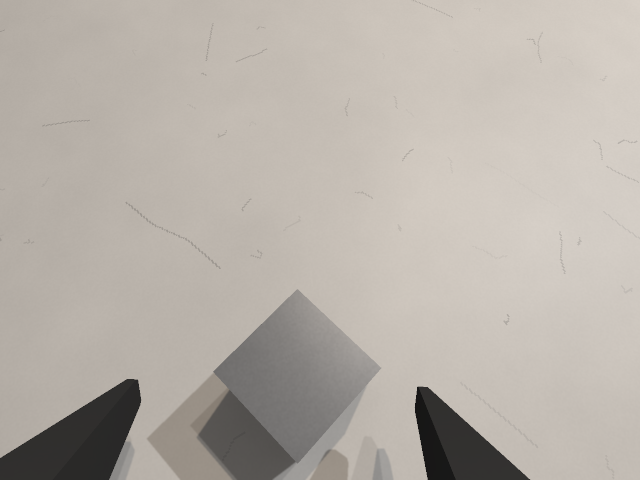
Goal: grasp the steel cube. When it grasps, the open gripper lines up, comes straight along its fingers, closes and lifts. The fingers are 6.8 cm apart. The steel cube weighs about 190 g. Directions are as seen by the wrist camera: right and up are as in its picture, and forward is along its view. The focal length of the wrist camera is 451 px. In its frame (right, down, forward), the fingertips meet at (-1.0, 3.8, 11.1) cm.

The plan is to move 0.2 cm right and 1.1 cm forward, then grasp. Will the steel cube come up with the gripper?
Yes.

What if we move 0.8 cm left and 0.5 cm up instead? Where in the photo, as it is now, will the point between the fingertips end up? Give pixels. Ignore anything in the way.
(244, 372)
